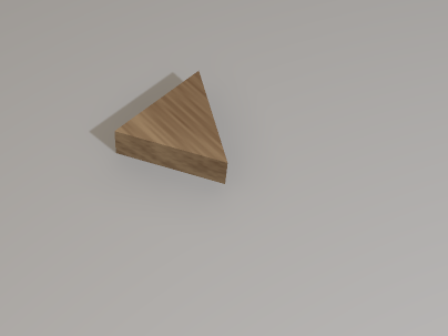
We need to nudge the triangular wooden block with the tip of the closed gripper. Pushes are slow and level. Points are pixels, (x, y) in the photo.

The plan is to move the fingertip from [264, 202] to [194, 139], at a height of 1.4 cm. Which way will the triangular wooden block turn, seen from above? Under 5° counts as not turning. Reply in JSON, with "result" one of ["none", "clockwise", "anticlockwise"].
{"result": "none"}
